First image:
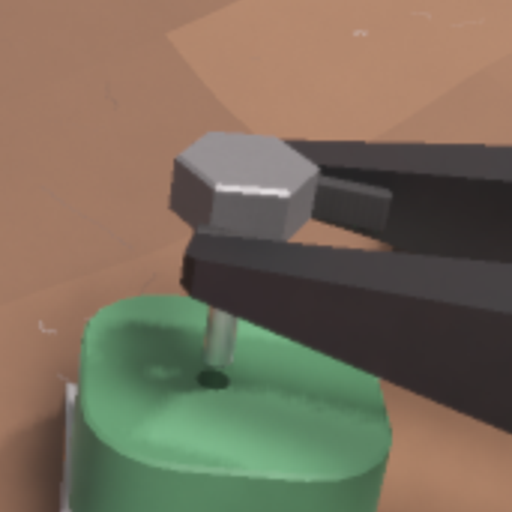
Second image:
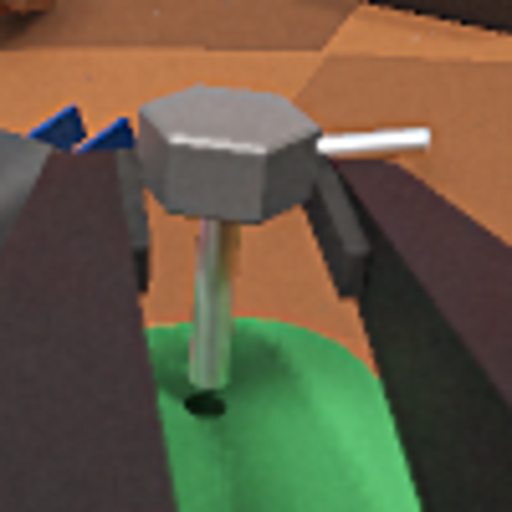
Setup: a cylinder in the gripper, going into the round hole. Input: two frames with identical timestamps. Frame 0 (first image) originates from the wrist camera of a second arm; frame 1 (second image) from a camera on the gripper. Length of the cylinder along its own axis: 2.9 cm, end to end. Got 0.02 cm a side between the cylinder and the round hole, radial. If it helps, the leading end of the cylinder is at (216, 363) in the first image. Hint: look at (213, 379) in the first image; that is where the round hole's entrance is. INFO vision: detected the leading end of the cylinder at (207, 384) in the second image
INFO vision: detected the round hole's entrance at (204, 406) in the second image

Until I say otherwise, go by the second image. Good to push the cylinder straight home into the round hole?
Yes. It's lined up and straight, so push it straight in.
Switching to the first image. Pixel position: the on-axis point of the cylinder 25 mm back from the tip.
(242, 192)
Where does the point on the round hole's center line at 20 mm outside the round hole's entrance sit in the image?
(234, 246)
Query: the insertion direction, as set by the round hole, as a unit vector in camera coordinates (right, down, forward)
[-0.08, 0.88, 0.47]
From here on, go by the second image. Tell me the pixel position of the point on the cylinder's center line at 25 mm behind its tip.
(225, 157)
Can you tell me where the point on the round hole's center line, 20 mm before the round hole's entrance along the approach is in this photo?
(219, 229)
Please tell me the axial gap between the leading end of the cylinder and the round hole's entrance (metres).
0.0026 m
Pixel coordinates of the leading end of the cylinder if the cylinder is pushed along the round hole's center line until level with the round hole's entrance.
(205, 406)
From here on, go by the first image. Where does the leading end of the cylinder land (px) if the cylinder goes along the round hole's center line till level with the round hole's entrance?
(213, 379)
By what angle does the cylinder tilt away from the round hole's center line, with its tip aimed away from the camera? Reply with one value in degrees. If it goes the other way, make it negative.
-0.1
